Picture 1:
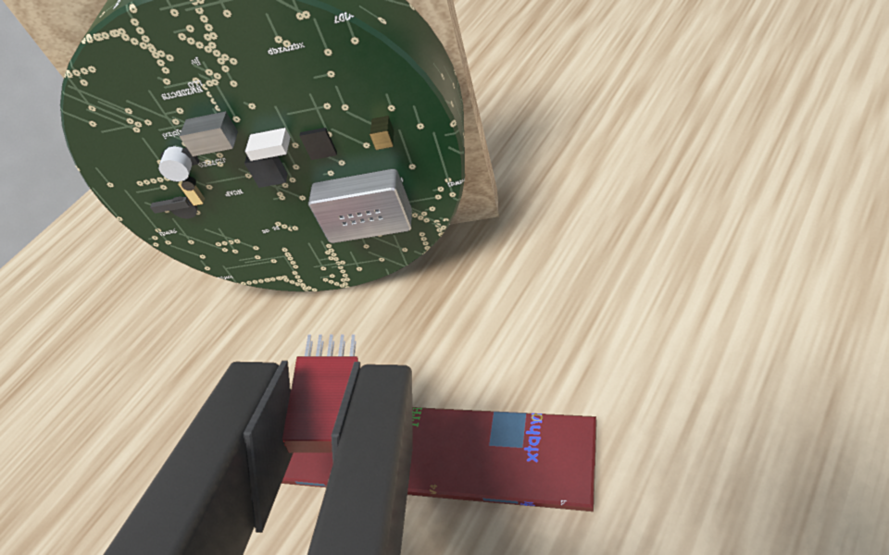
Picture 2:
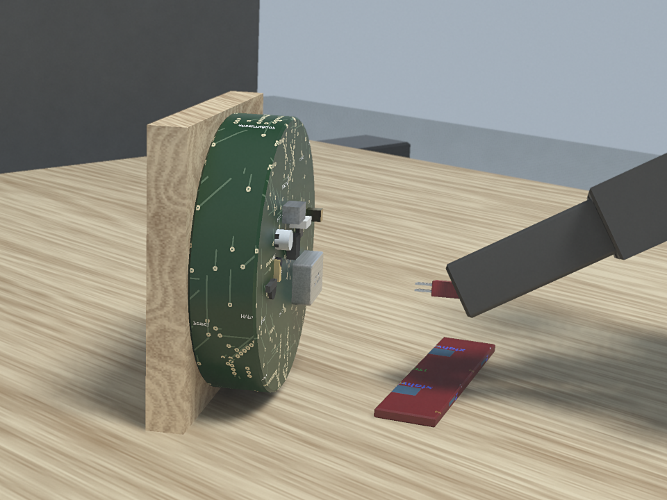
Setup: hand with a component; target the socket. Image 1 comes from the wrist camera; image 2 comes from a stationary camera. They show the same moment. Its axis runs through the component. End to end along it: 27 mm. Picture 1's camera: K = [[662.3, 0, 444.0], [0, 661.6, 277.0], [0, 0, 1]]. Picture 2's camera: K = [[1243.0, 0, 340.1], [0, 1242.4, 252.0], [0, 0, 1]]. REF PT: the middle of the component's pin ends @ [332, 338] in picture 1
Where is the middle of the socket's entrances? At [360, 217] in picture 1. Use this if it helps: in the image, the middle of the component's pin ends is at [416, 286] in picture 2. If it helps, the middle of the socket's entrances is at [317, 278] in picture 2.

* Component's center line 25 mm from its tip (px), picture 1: [319, 437]
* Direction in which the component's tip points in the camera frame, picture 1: [0.00, -0.77, 0.63]
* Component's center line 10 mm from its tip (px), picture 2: [441, 288]
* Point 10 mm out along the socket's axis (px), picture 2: [342, 280]
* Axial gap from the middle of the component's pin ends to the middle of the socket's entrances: 39.8 mm
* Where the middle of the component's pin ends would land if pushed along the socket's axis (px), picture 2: [315, 277]
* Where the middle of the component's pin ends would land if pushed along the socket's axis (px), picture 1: [348, 216]

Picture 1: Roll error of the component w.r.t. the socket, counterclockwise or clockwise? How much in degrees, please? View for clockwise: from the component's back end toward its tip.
Clockwise, 13 degrees

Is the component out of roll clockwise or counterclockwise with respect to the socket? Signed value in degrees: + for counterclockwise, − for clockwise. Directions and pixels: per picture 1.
-13

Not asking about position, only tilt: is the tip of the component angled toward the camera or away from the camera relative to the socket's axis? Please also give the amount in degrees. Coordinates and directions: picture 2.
0 degrees

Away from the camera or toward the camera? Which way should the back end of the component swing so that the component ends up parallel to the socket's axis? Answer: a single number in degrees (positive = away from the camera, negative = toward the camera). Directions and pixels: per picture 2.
0
